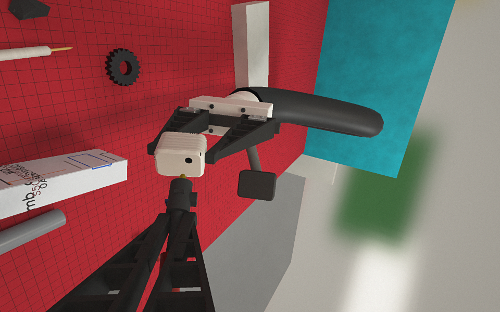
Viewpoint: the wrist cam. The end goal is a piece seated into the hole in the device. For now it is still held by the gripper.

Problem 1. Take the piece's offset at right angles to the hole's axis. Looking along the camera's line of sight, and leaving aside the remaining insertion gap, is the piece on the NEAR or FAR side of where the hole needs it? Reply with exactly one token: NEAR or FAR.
FAR
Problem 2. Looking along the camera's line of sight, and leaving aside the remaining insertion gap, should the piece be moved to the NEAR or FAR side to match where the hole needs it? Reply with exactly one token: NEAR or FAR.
NEAR
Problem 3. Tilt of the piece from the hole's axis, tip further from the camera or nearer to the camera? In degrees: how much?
nearer, 15°
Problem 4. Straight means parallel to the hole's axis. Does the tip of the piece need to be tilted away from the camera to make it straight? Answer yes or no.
yes
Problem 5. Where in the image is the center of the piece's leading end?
(182, 174)
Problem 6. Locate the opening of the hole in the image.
(188, 160)
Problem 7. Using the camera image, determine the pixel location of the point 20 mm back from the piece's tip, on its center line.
(178, 204)
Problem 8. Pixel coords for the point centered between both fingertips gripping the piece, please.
(178, 218)
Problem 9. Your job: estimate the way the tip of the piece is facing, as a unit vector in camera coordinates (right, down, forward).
[-0.04, -0.80, 0.60]
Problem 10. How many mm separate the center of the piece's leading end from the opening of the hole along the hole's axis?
10.9 mm
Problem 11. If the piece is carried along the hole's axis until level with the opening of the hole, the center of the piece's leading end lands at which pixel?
(185, 163)
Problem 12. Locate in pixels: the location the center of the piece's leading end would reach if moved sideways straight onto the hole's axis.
(185, 171)
